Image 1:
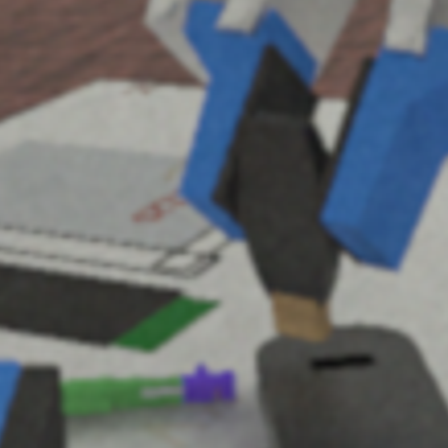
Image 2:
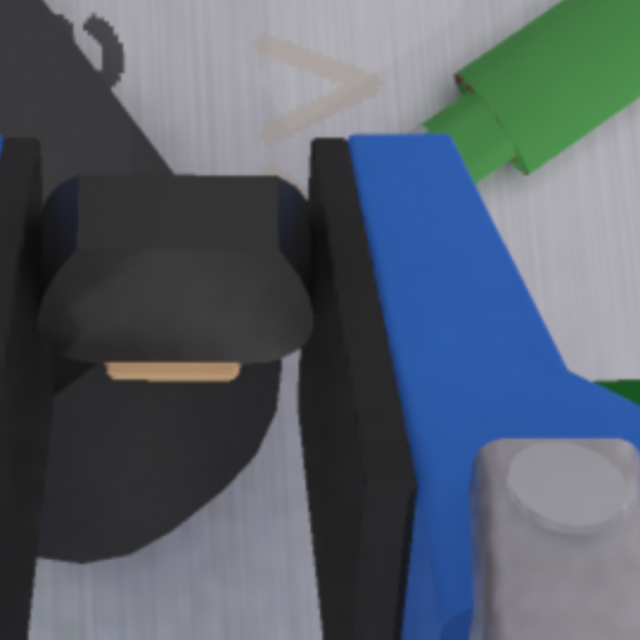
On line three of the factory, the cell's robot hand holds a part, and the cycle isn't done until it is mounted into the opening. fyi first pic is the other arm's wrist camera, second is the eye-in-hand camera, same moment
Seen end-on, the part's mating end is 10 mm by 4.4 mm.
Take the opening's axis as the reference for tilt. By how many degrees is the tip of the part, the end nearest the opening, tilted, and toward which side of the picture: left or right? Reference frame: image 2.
2° to the right
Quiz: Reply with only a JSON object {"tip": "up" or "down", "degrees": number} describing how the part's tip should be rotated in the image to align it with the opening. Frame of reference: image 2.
{"tip": "up", "degrees": 9}
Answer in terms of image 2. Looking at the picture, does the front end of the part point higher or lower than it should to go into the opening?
lower
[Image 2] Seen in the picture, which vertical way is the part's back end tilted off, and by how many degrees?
Up, 9°
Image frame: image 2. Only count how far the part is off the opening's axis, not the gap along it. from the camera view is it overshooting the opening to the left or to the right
to the right
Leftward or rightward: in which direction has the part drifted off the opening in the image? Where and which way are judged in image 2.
Rightward
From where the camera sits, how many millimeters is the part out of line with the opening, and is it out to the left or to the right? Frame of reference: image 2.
8.1 mm, to the right
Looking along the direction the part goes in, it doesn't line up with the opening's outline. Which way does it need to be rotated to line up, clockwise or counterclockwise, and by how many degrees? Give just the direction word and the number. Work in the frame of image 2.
counterclockwise 37
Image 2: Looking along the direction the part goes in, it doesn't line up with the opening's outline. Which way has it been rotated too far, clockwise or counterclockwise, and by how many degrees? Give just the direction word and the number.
clockwise 37
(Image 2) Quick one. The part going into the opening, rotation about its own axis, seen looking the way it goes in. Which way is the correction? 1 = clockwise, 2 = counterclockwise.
2
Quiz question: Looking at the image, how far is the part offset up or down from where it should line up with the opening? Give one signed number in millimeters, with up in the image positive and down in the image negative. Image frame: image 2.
-1.1 mm
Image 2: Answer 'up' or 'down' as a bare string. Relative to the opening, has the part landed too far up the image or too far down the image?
down
